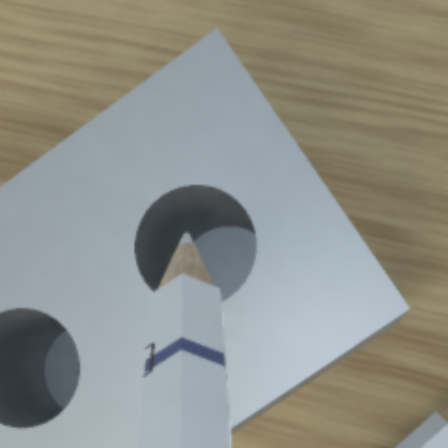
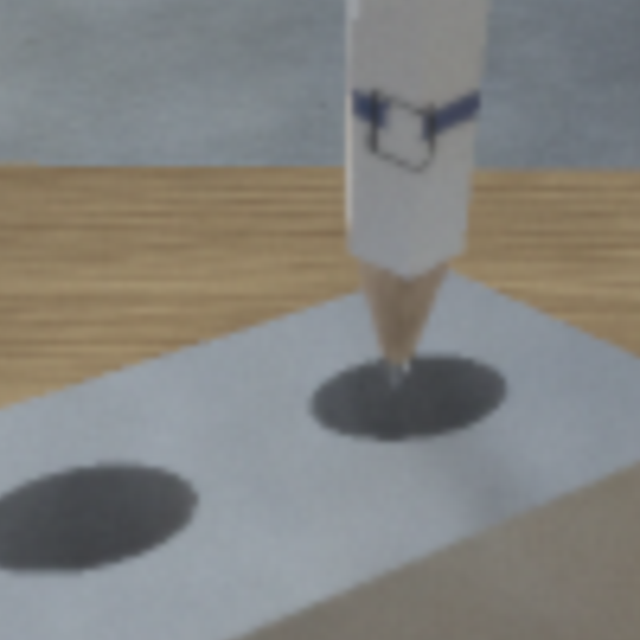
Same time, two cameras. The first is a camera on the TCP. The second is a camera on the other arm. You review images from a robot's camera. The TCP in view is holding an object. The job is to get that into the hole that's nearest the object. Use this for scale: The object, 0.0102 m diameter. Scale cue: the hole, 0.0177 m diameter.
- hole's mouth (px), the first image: [195, 246]
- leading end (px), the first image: [186, 236]
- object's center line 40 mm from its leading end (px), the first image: [186, 382]
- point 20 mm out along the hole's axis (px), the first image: [171, 226]
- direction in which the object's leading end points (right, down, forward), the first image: [0.00, -0.53, 0.85]
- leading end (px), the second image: [395, 385]
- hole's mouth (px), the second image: [409, 395]
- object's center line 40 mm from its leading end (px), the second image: [412, 77]
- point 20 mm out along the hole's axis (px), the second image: [382, 182]
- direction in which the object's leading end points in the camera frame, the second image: [-0.19, 0.48, 0.86]
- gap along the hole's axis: 0 mm
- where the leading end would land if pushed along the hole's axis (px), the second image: [396, 389]
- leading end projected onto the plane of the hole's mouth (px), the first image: [187, 236]

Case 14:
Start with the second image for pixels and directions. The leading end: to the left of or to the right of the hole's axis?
left

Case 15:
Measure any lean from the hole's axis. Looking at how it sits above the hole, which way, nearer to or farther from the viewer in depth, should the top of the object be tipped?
Away from the viewer

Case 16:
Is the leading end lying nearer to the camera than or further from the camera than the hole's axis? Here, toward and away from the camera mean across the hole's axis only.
further

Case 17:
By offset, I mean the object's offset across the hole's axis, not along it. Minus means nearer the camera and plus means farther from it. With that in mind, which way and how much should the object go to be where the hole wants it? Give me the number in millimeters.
-2 mm
